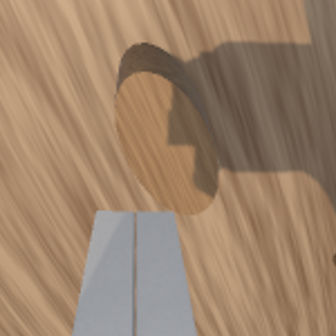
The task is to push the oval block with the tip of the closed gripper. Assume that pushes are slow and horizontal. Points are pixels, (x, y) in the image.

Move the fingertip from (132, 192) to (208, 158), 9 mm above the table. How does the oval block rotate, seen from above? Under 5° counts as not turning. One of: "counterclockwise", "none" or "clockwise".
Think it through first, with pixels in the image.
In the image, it goes mostly right.
The center of mass is at (166, 129). Projected to the push's height, it's at (165, 120).
The push's line passes below the center of mass.
Pushing right, below the center of mass, turns it counterclockwise.
Answer: counterclockwise
